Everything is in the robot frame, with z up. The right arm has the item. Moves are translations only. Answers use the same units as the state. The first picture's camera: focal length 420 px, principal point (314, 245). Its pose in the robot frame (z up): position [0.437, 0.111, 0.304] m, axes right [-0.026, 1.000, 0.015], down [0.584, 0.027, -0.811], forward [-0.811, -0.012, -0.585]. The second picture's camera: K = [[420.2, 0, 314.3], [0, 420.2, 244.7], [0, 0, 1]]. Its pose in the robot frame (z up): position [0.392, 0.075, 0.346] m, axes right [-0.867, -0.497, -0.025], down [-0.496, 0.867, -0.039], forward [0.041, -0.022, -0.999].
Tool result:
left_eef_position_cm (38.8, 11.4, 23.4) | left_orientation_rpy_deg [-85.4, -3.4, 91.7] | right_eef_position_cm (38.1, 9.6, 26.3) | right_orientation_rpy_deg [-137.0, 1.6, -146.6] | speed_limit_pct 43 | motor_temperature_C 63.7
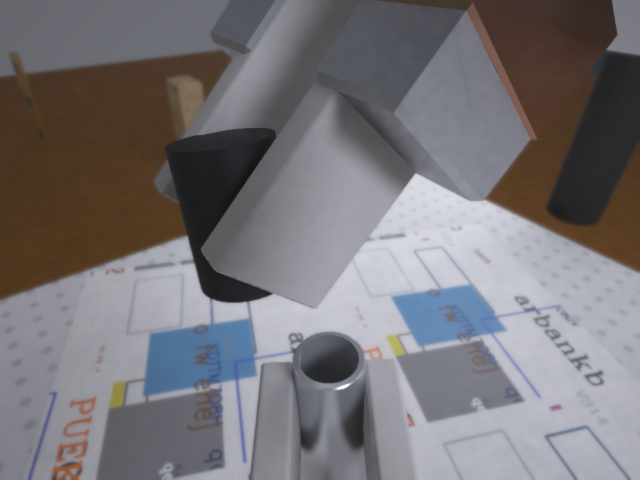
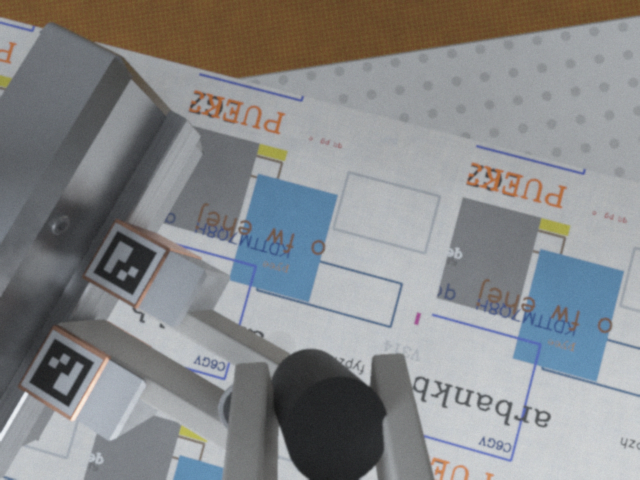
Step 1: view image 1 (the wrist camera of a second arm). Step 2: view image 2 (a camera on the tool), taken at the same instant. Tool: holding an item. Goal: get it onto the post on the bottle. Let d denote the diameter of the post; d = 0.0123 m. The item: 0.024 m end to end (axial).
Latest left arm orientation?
[-85.4, -3.4, 91.7]
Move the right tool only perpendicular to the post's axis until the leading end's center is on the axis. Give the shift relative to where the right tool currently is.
(0.9, 1.4, 0.1)
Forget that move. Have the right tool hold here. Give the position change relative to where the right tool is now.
(0.0, 0.0, 0.0)
